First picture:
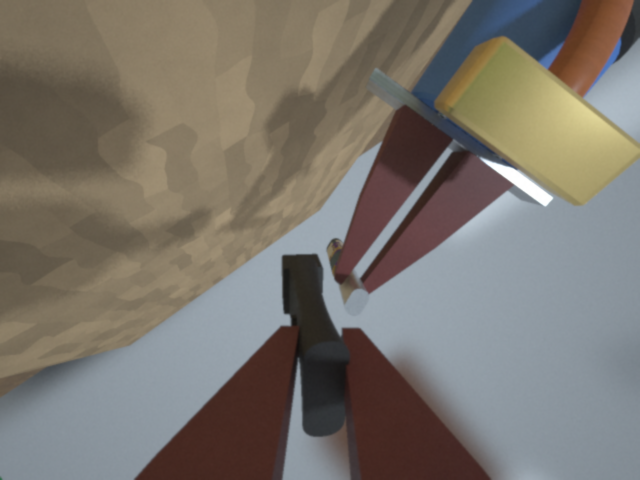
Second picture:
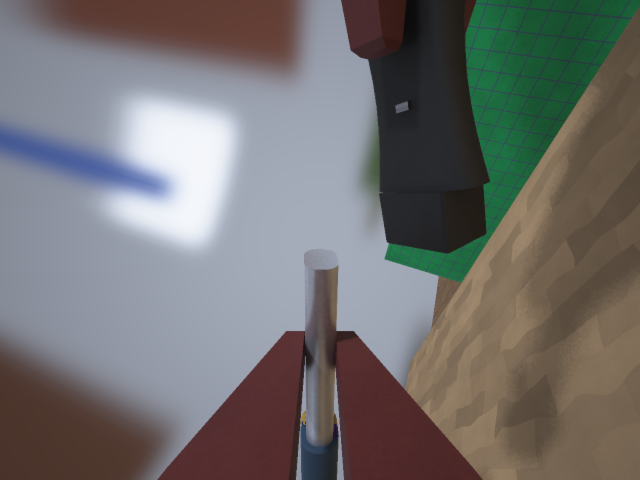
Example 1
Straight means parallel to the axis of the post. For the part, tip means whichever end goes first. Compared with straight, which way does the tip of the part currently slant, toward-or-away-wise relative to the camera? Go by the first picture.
Toward the camera
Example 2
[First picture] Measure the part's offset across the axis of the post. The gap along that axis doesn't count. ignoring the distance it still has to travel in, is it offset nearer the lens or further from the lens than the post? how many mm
nearer the lens, 20.5 mm
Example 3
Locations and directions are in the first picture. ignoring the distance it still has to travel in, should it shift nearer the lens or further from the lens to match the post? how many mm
further from the lens, 20.5 mm
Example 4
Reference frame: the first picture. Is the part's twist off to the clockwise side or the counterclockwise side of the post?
counterclockwise
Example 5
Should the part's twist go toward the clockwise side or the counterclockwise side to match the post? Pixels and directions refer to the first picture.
clockwise
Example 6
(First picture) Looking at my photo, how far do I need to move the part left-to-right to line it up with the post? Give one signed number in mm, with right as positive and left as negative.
+25.5 mm
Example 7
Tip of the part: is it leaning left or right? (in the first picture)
Left.
